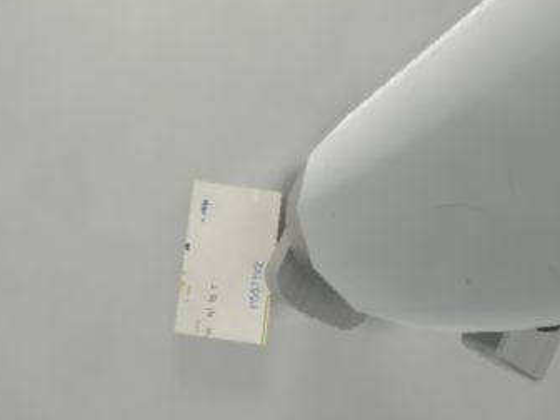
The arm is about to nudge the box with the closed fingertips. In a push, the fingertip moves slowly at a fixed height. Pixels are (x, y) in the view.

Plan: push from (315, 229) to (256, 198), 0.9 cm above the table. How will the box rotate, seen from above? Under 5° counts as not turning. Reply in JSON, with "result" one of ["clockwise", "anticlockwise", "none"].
{"result": "anticlockwise"}

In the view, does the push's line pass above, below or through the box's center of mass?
Above it

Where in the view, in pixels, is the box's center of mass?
(227, 261)

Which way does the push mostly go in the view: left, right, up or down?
left
